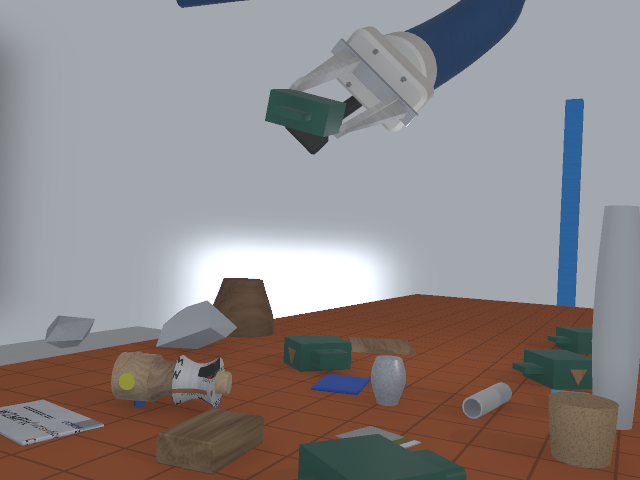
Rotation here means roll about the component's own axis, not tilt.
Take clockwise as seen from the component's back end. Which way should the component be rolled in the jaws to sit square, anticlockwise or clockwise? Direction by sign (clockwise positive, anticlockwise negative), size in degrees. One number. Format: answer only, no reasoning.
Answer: -30
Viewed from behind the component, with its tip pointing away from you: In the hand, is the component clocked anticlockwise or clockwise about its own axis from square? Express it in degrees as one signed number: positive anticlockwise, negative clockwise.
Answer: -30
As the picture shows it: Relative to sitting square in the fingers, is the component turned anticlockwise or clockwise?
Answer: Anticlockwise
